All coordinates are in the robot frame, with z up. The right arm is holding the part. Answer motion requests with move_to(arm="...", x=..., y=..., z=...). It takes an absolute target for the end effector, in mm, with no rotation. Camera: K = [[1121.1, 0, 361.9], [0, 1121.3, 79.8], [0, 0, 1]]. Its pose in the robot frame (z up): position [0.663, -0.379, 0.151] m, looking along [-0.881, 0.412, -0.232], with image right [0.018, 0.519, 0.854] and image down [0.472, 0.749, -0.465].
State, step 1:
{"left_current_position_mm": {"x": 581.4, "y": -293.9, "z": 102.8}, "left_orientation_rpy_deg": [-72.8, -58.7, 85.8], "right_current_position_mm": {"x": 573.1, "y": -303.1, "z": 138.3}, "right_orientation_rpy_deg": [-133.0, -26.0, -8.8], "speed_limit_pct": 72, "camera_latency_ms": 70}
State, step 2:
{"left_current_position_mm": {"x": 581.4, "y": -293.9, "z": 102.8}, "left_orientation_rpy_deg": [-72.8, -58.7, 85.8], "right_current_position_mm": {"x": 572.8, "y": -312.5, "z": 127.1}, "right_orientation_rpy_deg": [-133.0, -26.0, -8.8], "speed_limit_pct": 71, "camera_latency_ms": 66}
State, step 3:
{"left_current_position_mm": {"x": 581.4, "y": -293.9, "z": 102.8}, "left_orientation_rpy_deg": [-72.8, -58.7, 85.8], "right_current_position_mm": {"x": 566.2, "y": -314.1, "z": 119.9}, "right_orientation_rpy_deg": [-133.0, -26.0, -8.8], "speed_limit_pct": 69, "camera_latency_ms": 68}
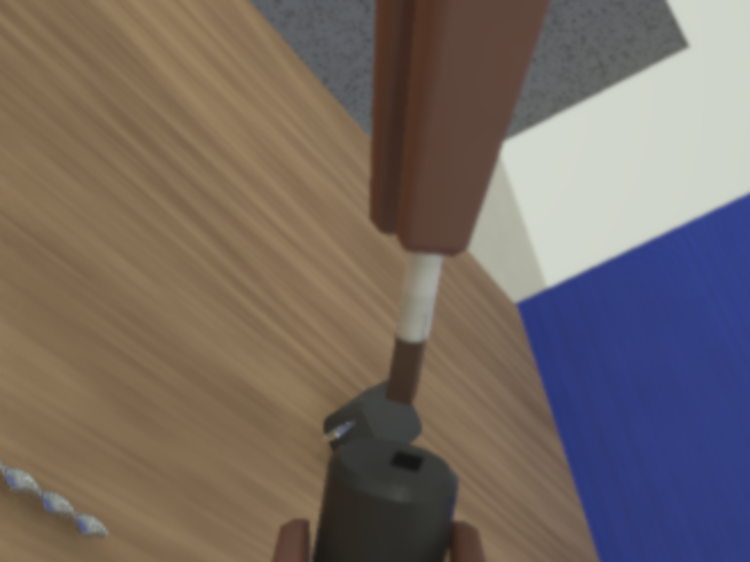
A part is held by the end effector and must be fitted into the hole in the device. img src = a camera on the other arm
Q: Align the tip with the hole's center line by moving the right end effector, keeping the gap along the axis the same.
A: move_to(arm="right", x=570.2, y=-314.8, z=121.8)
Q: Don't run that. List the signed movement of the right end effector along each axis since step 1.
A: {"x": -6.9, "y": -11.0, "z": -18.4}
